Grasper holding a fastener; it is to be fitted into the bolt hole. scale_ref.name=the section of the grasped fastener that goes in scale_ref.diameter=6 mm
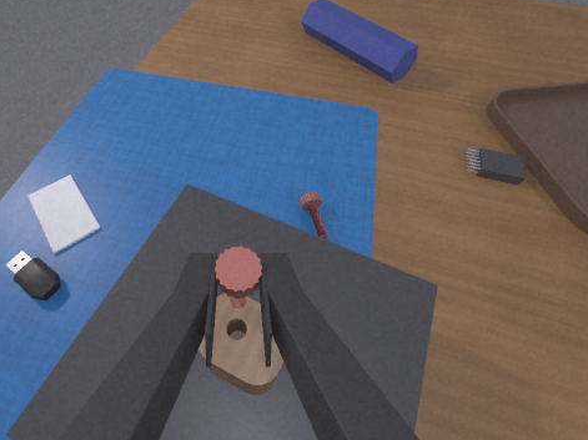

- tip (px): [238, 301]
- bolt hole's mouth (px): [236, 329]
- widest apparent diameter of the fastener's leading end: 16 px
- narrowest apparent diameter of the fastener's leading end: 15 px
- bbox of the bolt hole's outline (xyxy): [226, 318, 246, 340]
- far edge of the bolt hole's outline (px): [235, 318]
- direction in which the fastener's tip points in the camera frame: [0.00, 0.61, 0.79]
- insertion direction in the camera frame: [0.02, 0.61, 0.79]
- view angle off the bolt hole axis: 14°
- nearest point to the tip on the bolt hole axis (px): [236, 326]
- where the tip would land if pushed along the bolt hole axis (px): [238, 304]
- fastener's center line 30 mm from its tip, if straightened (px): [236, 268]

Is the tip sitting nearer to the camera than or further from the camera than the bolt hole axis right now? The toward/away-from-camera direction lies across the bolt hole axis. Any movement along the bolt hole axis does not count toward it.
further

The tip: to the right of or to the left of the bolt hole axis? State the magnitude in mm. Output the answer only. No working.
right, 1.5 mm

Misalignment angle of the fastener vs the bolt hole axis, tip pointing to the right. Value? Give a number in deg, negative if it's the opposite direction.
-1

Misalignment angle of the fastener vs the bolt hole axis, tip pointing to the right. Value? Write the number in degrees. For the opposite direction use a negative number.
-1
